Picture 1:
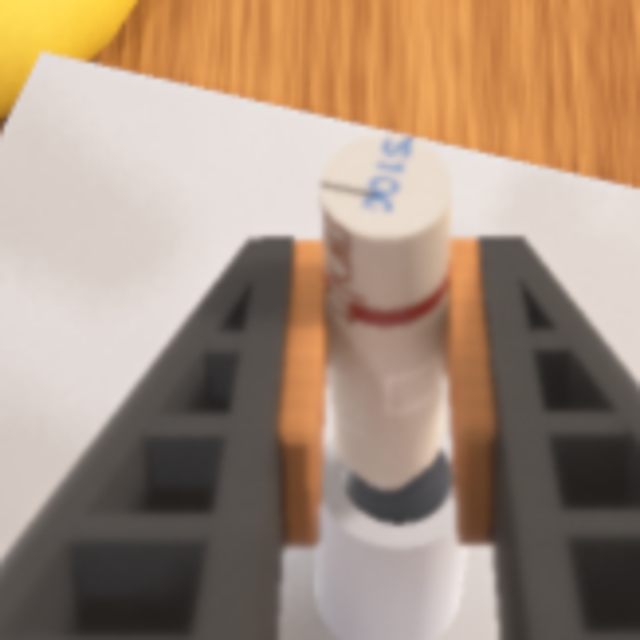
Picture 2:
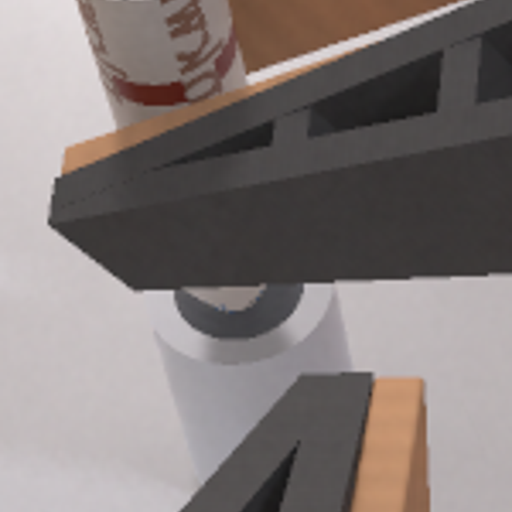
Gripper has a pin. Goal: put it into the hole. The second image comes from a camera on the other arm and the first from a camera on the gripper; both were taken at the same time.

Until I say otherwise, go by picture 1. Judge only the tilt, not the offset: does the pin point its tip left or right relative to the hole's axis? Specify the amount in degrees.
right, 3°
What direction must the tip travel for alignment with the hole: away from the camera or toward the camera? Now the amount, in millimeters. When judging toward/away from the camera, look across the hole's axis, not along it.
0.0 mm
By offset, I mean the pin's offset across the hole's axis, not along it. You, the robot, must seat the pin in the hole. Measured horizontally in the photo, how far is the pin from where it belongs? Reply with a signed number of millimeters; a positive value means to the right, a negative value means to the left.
-0.9 mm
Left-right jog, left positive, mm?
-0.9 mm
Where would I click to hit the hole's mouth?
[397, 476]
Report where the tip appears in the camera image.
[387, 466]
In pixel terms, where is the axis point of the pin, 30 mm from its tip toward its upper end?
[386, 241]
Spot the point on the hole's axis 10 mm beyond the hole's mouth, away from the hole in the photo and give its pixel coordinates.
[404, 410]
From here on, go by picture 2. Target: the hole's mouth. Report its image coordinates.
[239, 286]
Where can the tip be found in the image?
[233, 284]
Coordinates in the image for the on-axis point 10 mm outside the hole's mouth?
[216, 197]
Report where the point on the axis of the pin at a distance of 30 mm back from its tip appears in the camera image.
[154, 8]
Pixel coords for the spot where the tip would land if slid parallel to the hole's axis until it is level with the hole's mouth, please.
[236, 297]
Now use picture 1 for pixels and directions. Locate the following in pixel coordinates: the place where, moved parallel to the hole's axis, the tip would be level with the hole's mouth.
[386, 475]
